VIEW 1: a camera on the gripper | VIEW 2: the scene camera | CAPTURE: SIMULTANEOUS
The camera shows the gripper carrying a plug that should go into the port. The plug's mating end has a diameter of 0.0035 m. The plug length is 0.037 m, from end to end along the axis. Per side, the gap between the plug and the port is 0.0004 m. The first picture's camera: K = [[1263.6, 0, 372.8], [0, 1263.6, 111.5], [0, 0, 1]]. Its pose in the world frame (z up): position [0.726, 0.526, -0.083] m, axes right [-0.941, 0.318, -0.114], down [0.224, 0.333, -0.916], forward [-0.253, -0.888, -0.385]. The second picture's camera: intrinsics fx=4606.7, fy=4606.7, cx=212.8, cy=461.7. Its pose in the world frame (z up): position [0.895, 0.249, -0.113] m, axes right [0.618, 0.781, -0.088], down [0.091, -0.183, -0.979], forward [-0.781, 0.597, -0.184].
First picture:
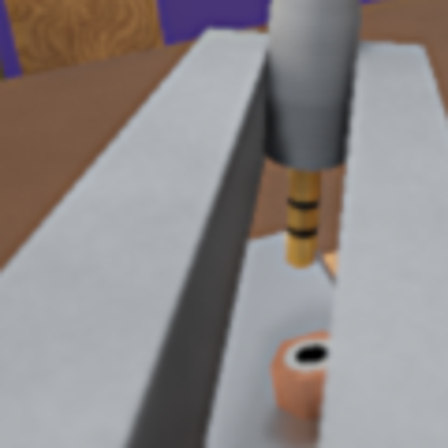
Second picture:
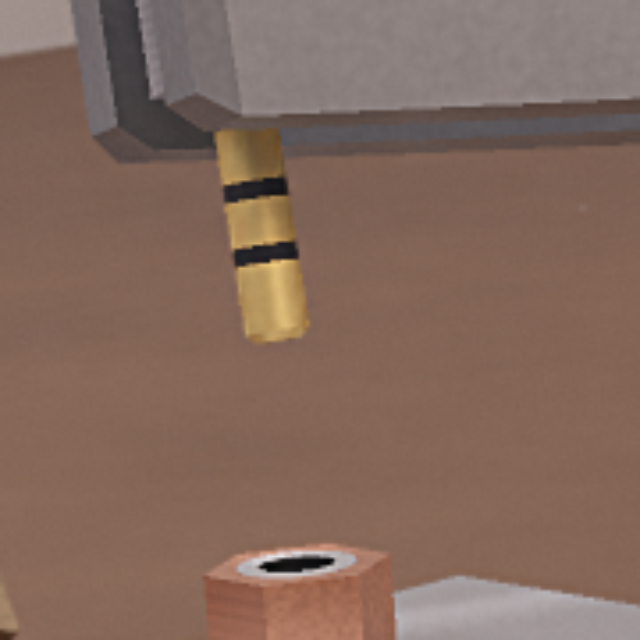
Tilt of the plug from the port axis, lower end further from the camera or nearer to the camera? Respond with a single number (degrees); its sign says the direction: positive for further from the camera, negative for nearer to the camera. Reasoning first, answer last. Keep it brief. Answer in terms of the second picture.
If it were straight, the plug would be seen about 81° from end-on
It's seen about 91° from end-on
Its tail end leans 91 - 81 = 10° further from the camera, so its lower end points nearer to the camera
Final answer: -10

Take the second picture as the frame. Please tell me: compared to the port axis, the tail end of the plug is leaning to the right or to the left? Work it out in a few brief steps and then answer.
Lower end at [278, 340]
10 mm back along its center line: [250, 158]
If it were straight, that would be at [262, 157]
The difference has a component of 12.2 px to the left
At about 18.51 px/mm, that's 12.2 / 18.51 = 0.7 mm
Its tail end leans asin(0.7 / 10) = 4° that way, so its lower end points to the right
Final answer: Left

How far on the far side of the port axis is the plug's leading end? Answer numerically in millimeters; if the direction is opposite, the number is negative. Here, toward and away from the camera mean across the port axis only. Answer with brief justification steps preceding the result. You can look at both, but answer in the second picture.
The second picture: lower end at [278, 340], port at [296, 564]
The first picture: lower end at [300, 263], port at [312, 354]
Let g be the gap along the axis, d the offset away from the second picture's camera, and s the offset to the right in the second picture
s ≈ 0.1 mm
In the second picture it looks 12.2 mm out along the axis: 0.98 g + 0.21 d = 12.2
In the first picture it looks 0.3 mm across the axis (right is positive): 0.89 d - 0.46 s = 0.3
Solving: g = 12.4 mm, d = 0.4 mm
Final answer: 0.4
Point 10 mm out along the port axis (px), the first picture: [300, 281]
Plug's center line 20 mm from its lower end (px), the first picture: [310, 101]
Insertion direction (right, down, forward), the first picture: [0.11, 0.92, 0.38]
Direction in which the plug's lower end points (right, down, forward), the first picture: [-0.08, 0.92, 0.39]
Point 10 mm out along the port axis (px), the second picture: [281, 385]
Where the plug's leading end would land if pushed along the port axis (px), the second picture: [298, 563]
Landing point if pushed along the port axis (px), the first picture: [314, 355]
